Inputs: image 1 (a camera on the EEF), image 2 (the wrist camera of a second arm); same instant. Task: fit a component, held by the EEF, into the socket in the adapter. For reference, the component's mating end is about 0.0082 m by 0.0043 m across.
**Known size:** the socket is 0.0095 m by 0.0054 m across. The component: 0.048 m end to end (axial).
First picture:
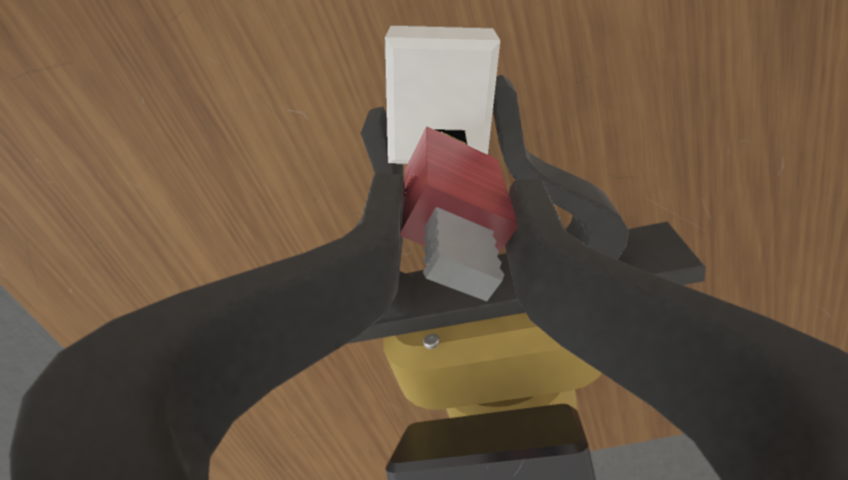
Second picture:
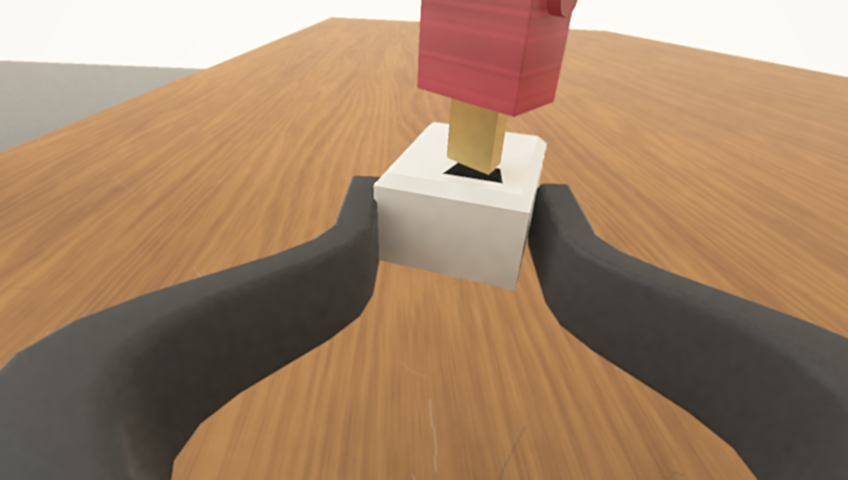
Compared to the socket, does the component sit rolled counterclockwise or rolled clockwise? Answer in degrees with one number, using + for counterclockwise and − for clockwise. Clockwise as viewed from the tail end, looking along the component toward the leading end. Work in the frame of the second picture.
-24
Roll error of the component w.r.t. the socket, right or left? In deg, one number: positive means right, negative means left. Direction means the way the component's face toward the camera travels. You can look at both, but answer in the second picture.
-24
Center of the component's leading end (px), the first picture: (449,145)
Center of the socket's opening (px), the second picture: (475,171)
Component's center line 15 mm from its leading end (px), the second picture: (488,59)
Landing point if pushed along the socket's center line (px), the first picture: (448,142)
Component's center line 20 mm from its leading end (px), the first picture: (453,185)
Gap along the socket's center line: 1.8 mm
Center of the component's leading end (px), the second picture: (475,162)
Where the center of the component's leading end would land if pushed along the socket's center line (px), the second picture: (474,172)
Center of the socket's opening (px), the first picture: (449,140)
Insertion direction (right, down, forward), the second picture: [-0.03, 0.83, 0.55]
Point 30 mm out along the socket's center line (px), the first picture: (453,205)
